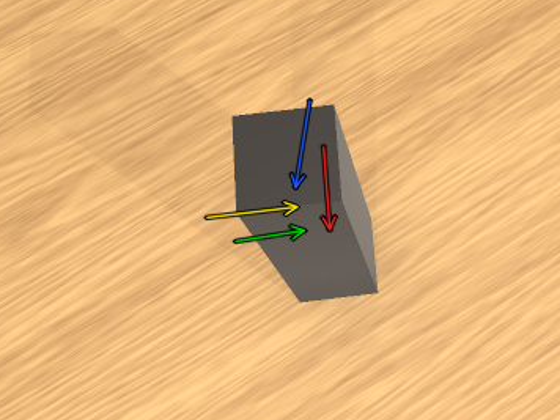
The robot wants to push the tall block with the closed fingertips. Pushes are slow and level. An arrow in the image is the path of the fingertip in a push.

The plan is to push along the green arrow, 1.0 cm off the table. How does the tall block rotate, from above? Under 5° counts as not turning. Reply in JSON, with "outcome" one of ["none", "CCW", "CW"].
{"outcome": "CW"}
